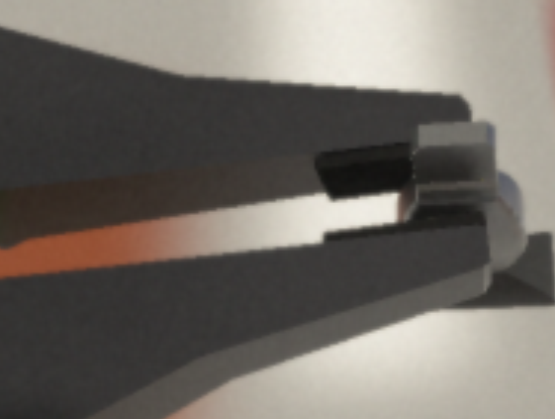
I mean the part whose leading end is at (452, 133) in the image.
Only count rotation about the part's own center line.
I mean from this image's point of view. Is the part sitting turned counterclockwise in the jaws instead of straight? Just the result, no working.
no
